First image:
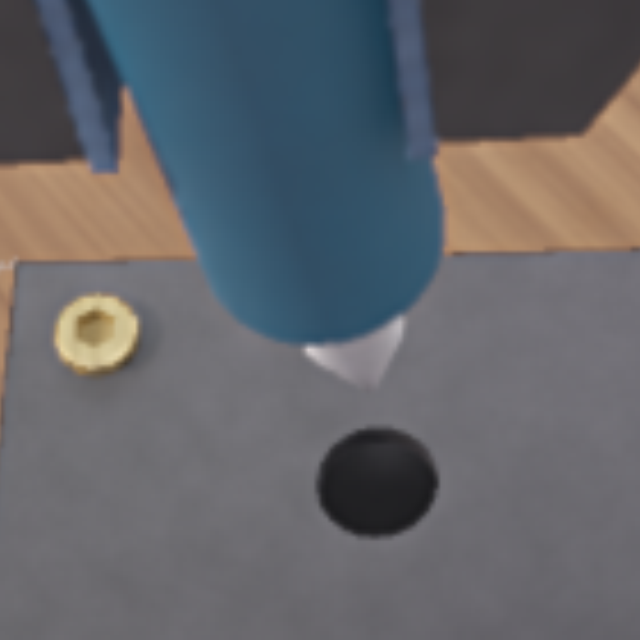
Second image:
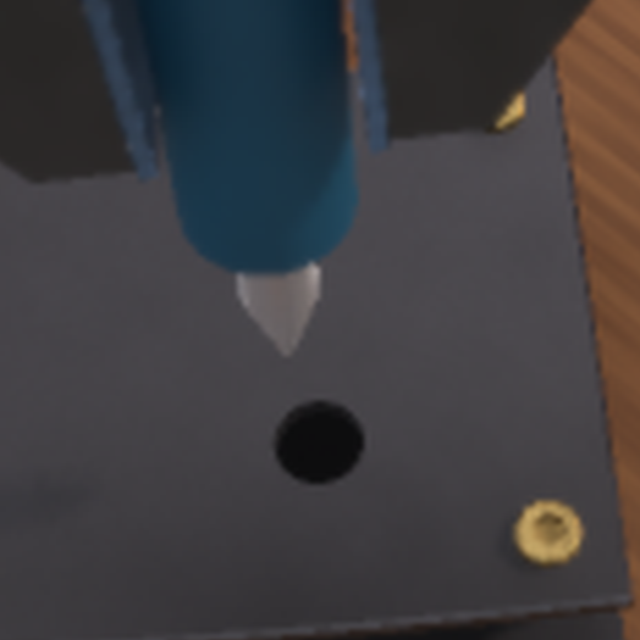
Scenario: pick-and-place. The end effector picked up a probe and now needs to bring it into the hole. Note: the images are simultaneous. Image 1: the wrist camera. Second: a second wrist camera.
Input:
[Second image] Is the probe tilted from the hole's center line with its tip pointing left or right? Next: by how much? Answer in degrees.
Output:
left, 3°
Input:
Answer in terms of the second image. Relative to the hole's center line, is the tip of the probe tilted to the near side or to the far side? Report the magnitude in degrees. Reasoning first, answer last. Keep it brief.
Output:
If it were straight, the probe would be seen about 27° from end-on
It's seen about 31° from end-on
Its top leans 31 - 27 = 4° to the far side, so its tip points to the near side
Answer: near side, 4°
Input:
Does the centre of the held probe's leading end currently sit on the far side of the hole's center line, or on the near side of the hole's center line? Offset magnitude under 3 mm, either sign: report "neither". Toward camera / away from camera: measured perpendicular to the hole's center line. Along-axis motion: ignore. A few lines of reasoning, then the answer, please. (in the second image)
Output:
The second image: tip at [287, 351], hole at [318, 442]
The first image: tip at [370, 383], hole at [377, 482]
Let g be the gap along the axis, d the offset away from the second image's camera, and s the offset to the right in the second image
s ≈ -0.7 mm
In the second image it looks 6.5 mm out along the axis: 0.41 g + 0.91 d + 0.01 s = 6.5
In the first image it looks 4.9 mm out along the axis: 0.43 g - 0.9 d + 0.04 s = 4.9
Solving: g = 13.6 mm, d = 1.0 mm
Answer: neither
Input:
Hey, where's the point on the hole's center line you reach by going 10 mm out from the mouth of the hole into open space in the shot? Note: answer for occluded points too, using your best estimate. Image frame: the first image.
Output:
[361, 400]
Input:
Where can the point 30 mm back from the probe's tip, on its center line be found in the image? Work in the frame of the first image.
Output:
[278, 96]
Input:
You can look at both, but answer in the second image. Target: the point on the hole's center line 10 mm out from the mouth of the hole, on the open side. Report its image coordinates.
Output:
[305, 384]
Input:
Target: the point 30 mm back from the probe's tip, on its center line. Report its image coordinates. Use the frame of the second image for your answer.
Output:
[249, 68]
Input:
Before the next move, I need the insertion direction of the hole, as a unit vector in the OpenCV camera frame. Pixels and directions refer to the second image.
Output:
[0.07, 0.57, 0.82]
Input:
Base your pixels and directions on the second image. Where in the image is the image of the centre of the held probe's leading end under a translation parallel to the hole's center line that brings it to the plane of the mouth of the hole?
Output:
[307, 432]
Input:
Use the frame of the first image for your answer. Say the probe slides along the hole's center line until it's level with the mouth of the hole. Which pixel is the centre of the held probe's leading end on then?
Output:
[391, 496]
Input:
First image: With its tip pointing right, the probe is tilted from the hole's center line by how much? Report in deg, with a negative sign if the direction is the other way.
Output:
3
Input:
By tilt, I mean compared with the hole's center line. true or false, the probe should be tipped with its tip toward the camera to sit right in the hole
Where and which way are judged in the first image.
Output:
true
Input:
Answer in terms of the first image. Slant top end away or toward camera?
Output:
away
